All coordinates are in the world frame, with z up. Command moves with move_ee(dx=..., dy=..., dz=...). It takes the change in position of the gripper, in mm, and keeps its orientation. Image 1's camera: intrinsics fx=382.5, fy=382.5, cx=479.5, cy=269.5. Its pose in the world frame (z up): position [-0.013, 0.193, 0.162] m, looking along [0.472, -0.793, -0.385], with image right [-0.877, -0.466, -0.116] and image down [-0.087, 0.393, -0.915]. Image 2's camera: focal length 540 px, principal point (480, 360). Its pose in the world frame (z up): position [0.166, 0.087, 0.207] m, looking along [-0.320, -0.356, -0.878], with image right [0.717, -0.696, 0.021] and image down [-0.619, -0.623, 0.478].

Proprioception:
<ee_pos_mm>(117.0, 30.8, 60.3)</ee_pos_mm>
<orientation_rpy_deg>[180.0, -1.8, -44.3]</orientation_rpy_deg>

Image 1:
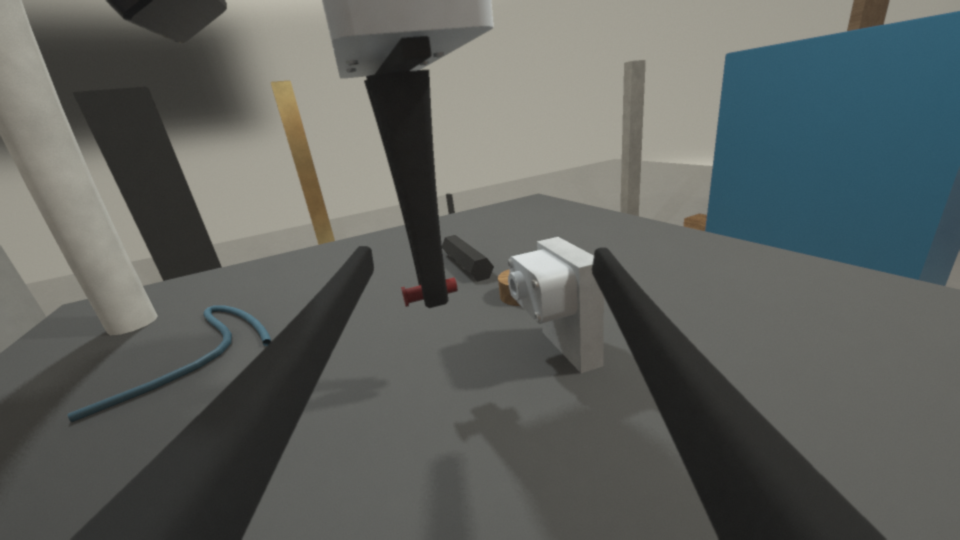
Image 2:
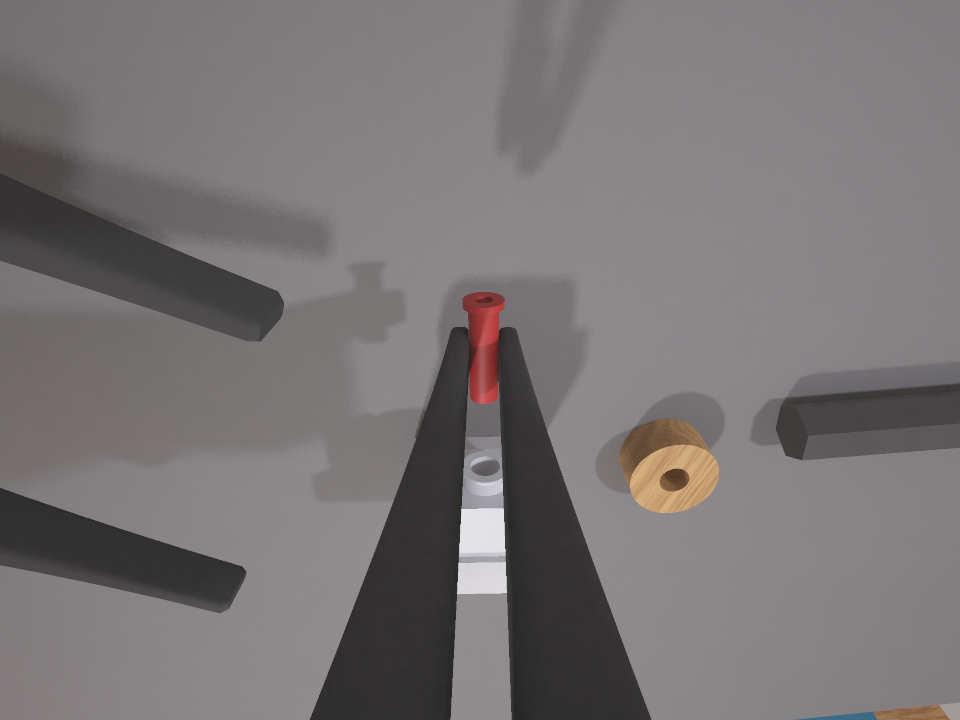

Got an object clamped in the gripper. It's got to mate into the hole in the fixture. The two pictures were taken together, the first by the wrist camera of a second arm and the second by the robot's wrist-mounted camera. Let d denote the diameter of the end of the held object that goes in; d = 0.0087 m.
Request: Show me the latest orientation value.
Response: [180.0, -1.8, -44.3]
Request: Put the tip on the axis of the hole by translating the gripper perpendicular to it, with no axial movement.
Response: move_ee(dx=0.6, dy=-0.6, dz=-11.3)
